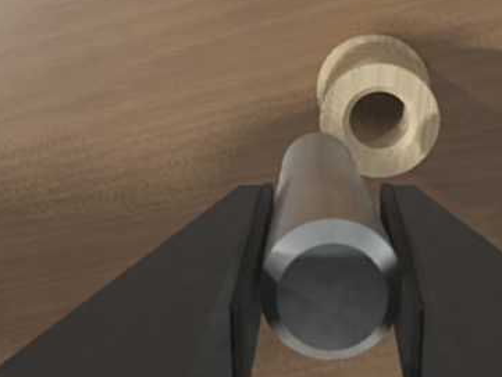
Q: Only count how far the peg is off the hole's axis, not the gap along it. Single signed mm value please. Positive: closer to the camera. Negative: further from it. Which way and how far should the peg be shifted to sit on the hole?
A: 1.6
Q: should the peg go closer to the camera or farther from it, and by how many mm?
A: closer to the camera, 1.6 mm
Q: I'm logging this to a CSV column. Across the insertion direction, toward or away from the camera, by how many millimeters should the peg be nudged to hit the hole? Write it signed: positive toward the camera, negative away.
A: 1.6
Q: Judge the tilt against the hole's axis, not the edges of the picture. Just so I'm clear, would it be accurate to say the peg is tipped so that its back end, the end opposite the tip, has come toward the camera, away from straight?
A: Yes
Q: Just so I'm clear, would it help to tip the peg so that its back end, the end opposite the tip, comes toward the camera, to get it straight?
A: No
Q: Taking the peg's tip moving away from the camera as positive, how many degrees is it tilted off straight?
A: 10°
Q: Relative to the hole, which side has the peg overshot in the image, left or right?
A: Left
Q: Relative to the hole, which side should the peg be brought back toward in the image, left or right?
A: Right
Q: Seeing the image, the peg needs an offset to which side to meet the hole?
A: The right
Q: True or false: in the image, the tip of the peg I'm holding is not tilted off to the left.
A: False
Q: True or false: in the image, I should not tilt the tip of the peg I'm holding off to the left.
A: True
